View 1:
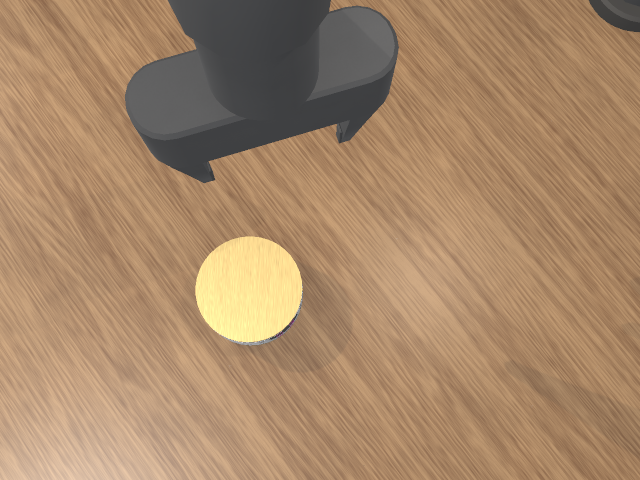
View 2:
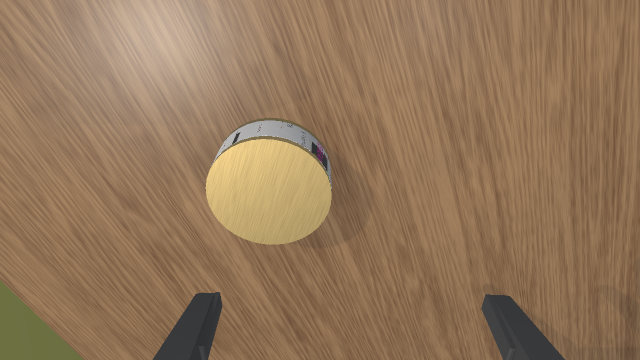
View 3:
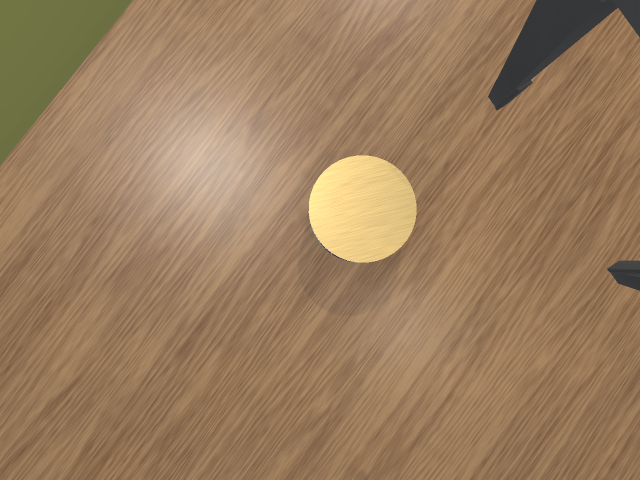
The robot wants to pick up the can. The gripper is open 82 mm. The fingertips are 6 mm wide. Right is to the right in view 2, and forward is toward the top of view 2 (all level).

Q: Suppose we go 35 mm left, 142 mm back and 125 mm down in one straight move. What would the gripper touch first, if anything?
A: Nothing
